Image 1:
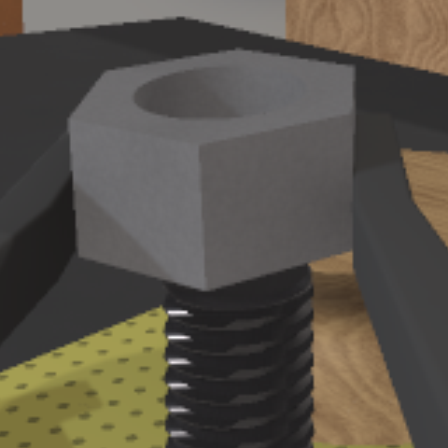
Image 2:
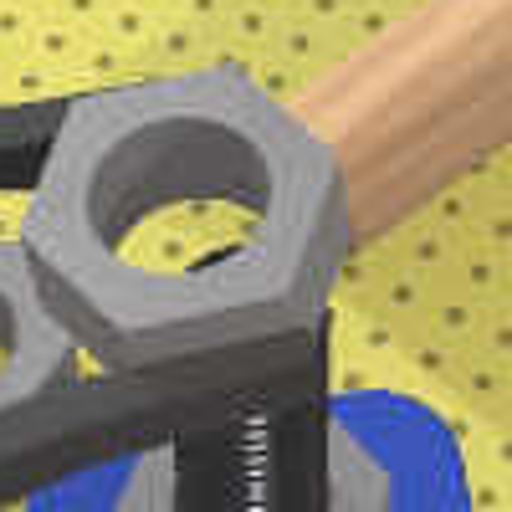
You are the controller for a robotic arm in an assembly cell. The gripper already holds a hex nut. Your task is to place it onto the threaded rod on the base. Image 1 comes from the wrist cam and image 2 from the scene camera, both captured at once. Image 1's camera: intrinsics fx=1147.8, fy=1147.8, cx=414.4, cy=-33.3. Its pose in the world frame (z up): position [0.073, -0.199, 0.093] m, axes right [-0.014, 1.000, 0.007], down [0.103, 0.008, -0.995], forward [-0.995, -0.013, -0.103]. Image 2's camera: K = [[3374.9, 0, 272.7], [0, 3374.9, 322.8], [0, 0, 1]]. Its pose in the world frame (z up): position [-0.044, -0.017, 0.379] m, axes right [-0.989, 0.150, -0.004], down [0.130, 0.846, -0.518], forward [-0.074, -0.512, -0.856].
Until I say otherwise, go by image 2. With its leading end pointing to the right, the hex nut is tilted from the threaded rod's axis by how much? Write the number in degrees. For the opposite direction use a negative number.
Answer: +6
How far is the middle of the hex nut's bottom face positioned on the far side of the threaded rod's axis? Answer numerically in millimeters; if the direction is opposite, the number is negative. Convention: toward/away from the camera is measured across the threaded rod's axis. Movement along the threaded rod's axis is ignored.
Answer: -0.2
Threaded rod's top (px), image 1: (238, 271)
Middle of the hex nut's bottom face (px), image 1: (226, 221)
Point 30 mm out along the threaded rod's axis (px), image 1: (236, 43)
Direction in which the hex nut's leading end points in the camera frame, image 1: [0.01, 0.98, 0.21]
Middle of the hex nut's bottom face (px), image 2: (197, 274)
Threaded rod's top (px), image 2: (248, 309)
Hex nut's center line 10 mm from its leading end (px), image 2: (186, 228)
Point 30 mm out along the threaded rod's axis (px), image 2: (245, 168)
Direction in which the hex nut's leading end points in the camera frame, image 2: [0.11, 0.51, 0.85]
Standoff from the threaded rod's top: 8.6 mm
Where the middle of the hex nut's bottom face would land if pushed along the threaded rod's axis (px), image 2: (199, 312)
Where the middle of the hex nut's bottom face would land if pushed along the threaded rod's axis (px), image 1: (227, 288)
